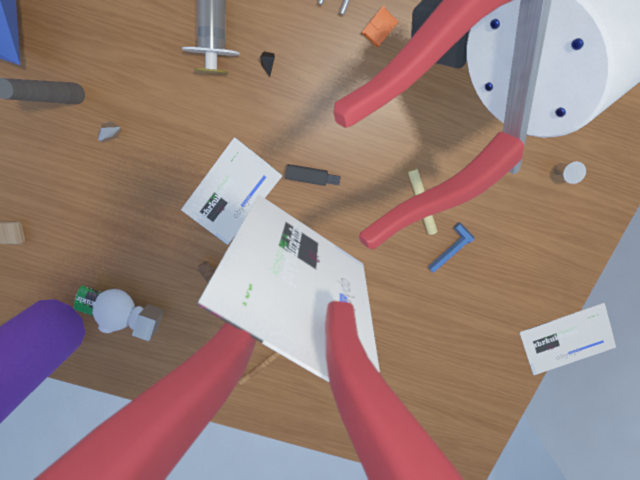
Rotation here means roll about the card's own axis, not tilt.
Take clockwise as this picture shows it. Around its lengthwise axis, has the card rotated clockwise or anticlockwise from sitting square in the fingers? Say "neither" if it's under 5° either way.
clockwise

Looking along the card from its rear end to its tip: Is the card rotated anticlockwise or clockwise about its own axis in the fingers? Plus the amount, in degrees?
28° clockwise

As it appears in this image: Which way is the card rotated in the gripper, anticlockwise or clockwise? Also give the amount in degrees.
28° clockwise
